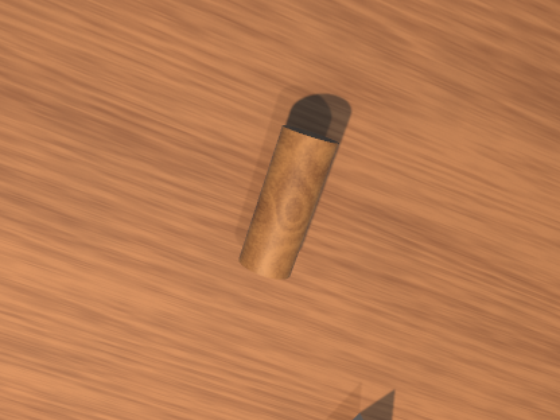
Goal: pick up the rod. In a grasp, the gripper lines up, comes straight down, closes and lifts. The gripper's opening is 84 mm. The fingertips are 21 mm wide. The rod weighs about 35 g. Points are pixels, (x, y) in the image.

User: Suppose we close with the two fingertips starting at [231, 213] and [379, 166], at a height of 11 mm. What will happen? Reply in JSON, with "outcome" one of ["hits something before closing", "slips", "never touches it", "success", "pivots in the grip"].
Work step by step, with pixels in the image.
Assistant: Way in: clear.
The fingers overlap it by 20 mm from their tips.
Width at the pads: 46 mm
Once gripped, the pads press on it head-on.
Weight: about 35 g
Center of mass: [286, 203], 3 mm horizontally from the middle of where it's gripped
The pads can hold that.
Answer: {"outcome": "success"}
